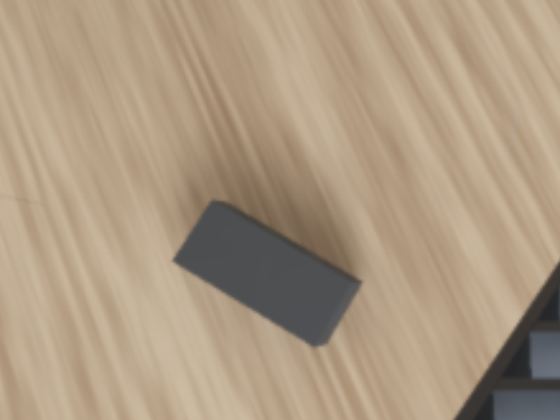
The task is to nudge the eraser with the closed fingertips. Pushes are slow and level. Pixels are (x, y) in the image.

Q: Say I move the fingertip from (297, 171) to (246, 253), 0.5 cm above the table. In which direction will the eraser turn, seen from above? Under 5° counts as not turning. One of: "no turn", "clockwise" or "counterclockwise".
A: counterclockwise

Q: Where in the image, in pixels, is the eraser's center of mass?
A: (268, 271)

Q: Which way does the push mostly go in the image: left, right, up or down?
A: down
